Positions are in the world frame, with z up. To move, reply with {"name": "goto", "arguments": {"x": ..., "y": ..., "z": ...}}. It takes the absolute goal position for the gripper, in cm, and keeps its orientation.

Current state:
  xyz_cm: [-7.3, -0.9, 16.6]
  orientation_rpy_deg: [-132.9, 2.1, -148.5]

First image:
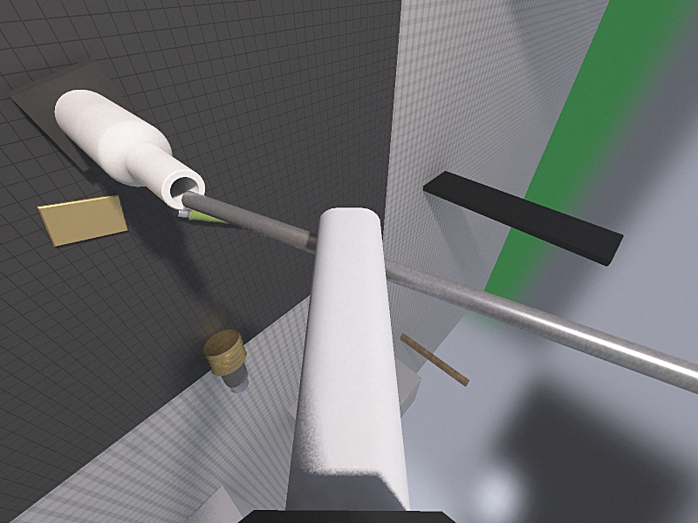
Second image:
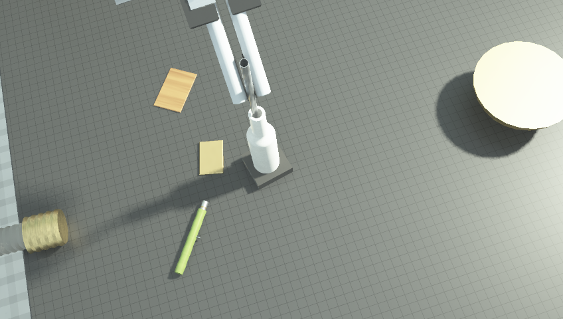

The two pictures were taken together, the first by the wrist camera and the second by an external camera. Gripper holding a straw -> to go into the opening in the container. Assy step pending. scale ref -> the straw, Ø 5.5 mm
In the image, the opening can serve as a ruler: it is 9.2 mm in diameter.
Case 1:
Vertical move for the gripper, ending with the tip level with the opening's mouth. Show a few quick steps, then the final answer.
Now at [-7.3, -0.9, 16.6]
Move by [0.0, 0.0, -0.4]
x: -7.3 + 0.0 = -7.3
y: -0.9 + 0.0 = -0.9
z: 16.6 - 0.4 = 16.2
So: {"name": "goto", "arguments": {"x": -7.3, "y": -0.9, "z": 16.2}}
